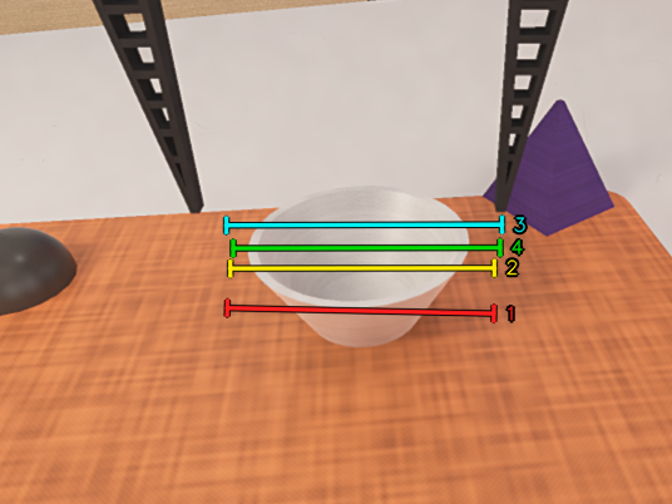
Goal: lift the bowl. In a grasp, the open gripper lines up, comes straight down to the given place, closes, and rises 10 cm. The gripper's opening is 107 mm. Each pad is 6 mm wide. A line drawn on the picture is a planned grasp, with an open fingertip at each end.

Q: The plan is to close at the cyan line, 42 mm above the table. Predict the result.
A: The fingers miss it, and close on air.
